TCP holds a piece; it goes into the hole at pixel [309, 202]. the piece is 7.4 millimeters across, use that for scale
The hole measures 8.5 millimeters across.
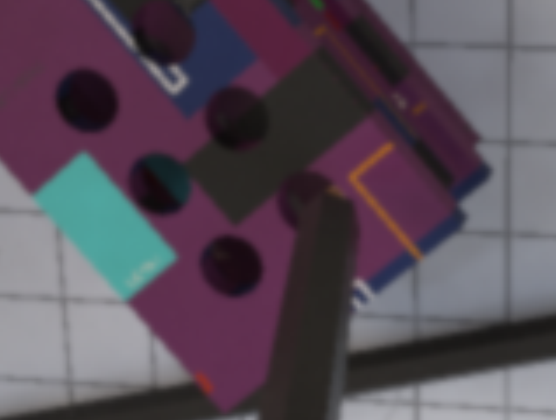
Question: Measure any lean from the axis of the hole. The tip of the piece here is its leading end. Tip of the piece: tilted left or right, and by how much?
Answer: Left by 10°

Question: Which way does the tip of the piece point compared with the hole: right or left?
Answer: Left

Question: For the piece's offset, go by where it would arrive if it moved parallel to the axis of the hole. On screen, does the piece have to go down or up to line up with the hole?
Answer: Down

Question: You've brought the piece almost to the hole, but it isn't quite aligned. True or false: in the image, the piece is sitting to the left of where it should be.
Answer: False

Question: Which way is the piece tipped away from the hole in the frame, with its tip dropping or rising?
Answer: rising

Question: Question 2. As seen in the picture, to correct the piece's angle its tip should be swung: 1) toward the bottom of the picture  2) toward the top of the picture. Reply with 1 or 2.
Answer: 1
